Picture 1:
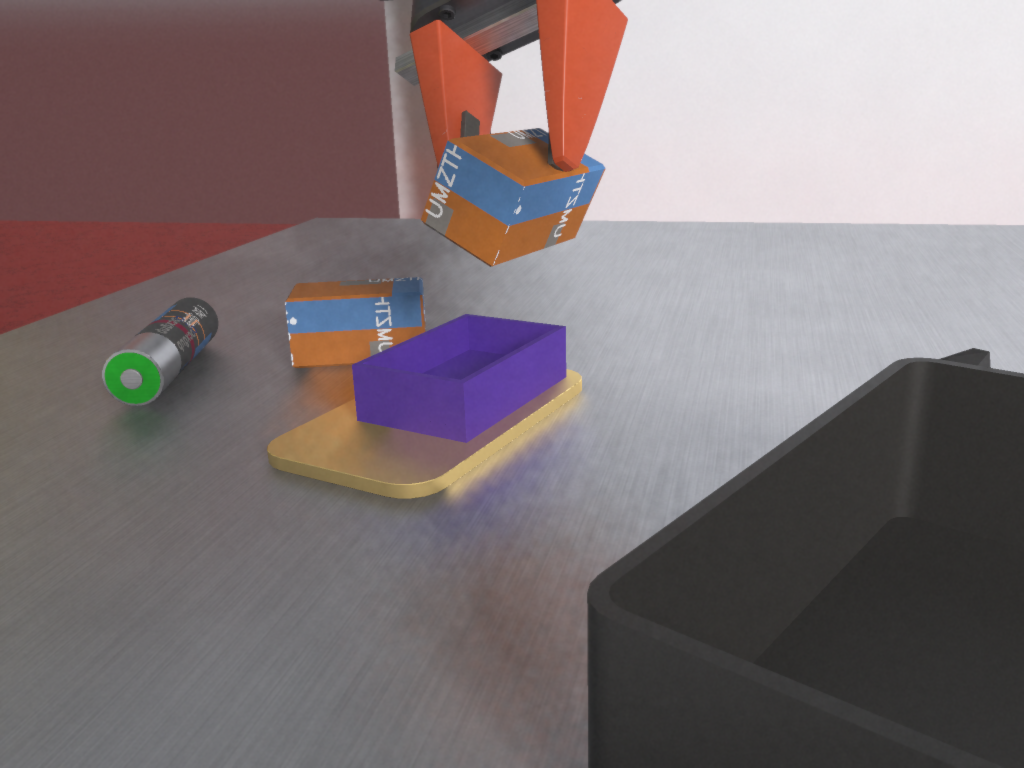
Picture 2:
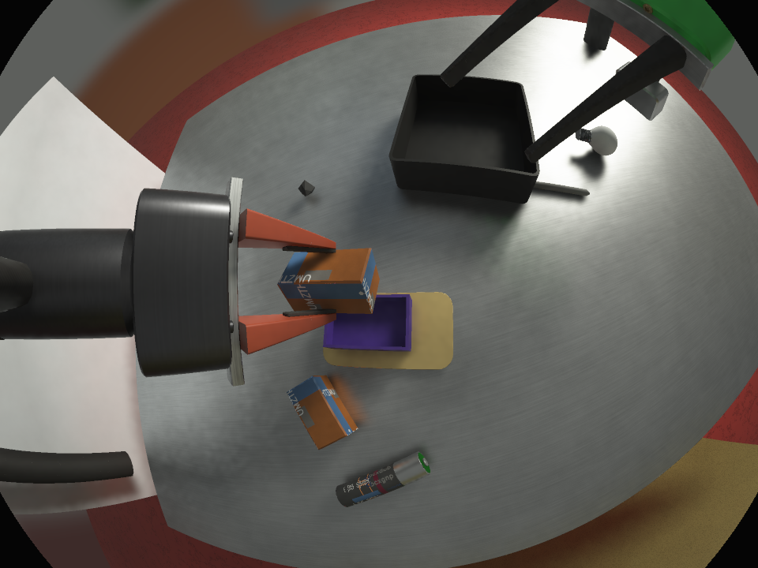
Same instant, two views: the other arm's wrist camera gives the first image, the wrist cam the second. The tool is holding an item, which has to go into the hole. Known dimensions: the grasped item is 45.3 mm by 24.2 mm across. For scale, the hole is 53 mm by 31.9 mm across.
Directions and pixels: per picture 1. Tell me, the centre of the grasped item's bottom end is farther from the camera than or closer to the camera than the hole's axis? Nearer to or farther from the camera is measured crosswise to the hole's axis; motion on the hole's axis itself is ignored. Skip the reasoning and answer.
Farther
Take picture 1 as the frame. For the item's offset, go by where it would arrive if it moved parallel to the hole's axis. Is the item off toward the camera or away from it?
away
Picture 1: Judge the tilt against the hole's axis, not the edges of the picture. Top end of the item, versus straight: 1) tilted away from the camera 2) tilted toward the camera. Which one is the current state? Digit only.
2
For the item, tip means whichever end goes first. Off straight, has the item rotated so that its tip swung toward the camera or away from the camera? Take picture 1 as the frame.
Away from the camera
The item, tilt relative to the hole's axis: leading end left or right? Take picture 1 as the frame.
Left
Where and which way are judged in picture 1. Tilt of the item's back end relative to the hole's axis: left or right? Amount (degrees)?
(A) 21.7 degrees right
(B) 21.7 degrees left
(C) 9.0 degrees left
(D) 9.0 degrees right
A
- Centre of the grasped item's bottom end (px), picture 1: [501, 232]
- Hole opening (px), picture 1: [464, 344]
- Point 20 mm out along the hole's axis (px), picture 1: [461, 275]
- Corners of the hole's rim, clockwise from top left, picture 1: [362, 363], [467, 315], [556, 326], [461, 379]
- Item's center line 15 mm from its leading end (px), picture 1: [520, 183]
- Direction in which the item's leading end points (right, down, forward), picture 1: [-0.35, 0.79, 0.50]
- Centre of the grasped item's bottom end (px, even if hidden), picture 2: [337, 296]
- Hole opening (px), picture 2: [365, 321]
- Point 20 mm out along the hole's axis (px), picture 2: [356, 315]
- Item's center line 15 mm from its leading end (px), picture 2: [328, 277]
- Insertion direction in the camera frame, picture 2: [0.22, 0.30, 0.93]
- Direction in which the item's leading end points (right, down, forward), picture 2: [0.18, 0.68, 0.71]
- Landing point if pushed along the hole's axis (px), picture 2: [354, 308]
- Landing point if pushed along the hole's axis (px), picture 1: [505, 340]
